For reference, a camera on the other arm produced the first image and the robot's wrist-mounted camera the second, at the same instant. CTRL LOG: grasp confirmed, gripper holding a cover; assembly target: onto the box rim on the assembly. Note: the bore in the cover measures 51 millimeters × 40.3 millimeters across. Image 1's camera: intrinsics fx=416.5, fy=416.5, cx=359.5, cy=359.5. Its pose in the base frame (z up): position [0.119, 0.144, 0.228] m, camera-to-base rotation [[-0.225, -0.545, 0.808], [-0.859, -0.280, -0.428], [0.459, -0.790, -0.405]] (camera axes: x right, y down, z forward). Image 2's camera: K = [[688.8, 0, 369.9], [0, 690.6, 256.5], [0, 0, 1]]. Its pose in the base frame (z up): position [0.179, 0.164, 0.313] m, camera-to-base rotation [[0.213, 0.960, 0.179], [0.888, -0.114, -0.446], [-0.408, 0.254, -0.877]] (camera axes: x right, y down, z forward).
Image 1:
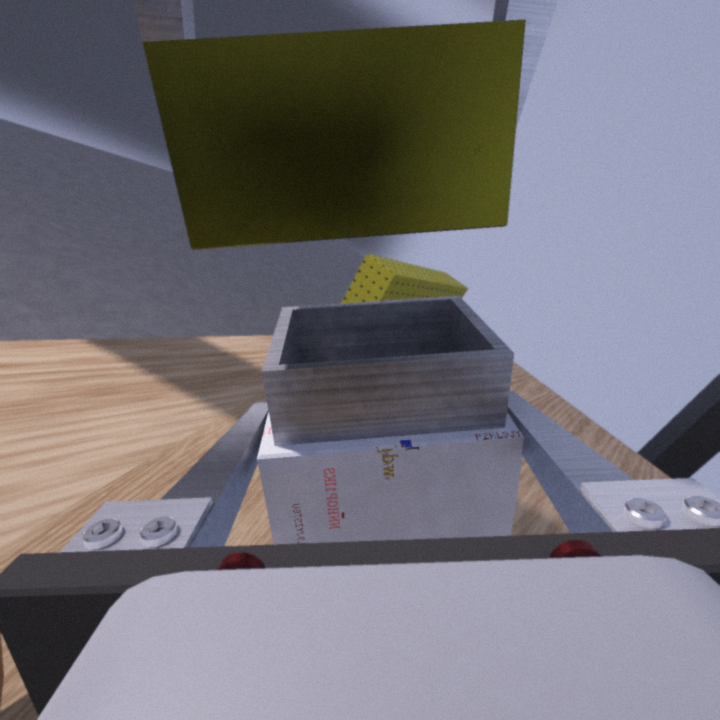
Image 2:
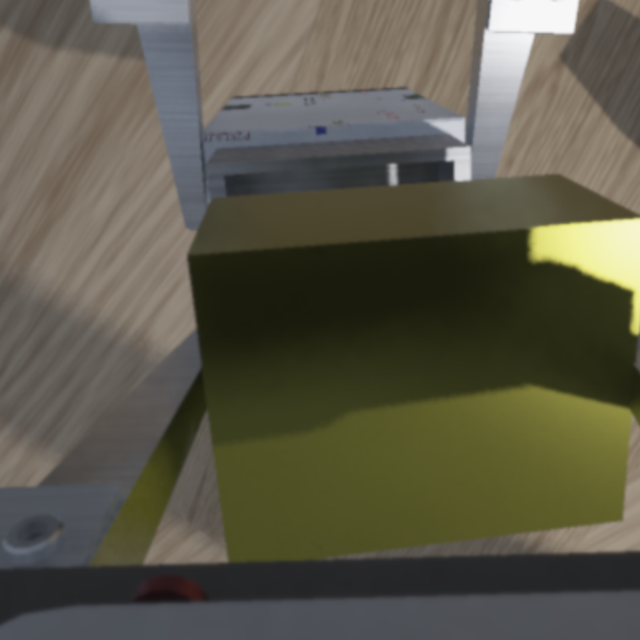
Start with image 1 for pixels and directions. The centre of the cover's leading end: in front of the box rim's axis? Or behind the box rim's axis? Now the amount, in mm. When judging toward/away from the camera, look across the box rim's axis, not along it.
Behind, 3.1 mm

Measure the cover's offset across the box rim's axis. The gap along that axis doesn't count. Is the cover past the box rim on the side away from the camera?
Yes

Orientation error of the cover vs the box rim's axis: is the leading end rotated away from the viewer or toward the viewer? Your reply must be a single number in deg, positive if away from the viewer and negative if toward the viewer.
0

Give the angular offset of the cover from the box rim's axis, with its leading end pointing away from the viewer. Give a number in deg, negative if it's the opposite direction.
0

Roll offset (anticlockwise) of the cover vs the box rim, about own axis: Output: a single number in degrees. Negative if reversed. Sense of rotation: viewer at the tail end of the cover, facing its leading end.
0
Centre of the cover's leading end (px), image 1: (346, 221)
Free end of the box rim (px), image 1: (378, 326)
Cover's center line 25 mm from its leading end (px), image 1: (336, 85)
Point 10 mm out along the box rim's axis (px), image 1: (377, 285)
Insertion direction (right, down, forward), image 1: [0.05, 0.90, 0.43]
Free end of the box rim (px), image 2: (346, 253)
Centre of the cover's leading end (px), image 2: (394, 314)
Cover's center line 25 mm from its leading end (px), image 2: (423, 388)
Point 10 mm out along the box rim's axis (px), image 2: (350, 270)
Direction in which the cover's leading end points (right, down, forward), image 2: [-0.12, -0.31, 0.94]
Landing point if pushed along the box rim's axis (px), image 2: (377, 268)
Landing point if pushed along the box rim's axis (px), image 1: (352, 323)

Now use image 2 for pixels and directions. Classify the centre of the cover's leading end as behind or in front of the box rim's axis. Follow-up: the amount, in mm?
Behind, 4.7 mm

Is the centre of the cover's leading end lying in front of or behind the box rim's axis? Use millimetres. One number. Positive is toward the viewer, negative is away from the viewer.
-4.7

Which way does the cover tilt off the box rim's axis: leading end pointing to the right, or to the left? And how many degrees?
Left, 1°
